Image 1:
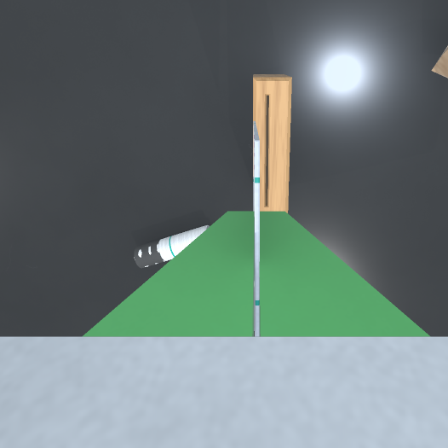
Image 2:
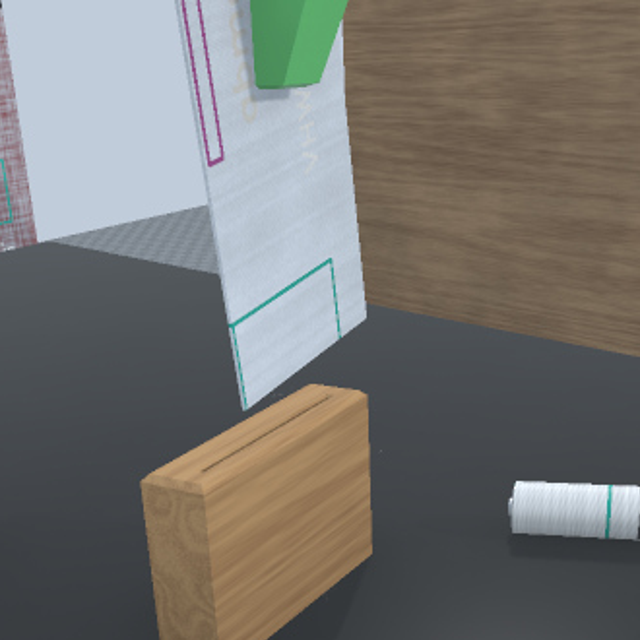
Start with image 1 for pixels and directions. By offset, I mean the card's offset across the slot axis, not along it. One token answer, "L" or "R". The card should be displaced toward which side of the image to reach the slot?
R

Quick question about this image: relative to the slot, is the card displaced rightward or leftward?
It's displaced leftward.

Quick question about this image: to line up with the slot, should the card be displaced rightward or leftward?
It should be displaced rightward.

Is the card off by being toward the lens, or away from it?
Away from the lens, 9.0 mm.

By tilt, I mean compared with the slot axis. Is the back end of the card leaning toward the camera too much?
Yes
